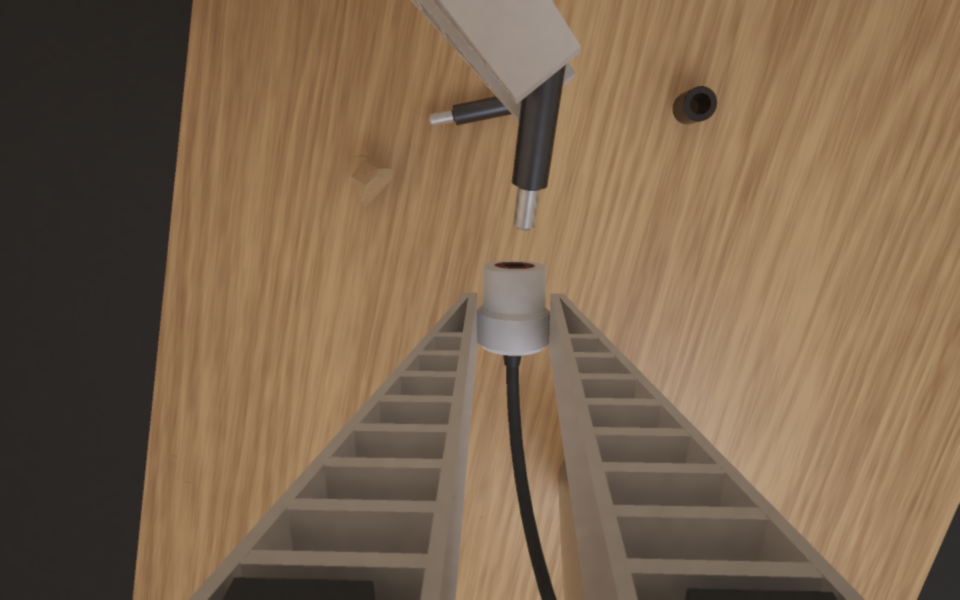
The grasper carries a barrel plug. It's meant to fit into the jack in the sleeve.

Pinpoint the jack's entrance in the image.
[514, 265]
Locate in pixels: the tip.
[523, 227]
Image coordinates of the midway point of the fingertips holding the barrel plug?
[547, 87]
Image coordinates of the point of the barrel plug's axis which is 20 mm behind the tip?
[534, 145]
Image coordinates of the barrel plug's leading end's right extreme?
[531, 228]
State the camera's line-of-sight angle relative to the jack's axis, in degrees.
80
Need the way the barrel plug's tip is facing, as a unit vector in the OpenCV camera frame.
[-0.10, 0.88, 0.47]
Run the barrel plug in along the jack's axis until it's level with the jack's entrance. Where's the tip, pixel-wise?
[522, 280]
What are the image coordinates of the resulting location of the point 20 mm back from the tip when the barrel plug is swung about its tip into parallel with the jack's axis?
[525, 143]
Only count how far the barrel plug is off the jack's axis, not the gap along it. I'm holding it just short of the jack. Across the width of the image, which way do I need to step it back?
To the left.
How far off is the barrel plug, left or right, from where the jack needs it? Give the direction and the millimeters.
2.1 mm right
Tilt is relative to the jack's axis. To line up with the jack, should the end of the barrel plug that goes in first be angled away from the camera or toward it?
toward
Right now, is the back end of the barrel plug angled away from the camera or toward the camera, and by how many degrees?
Toward the camera, 15 degrees
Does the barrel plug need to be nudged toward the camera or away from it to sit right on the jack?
Away from it
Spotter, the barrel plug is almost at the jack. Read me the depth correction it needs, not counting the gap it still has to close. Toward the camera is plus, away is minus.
-21.2 mm
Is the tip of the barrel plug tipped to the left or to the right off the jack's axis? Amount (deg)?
6° left
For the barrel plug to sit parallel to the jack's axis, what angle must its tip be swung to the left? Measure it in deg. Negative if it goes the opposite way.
-6
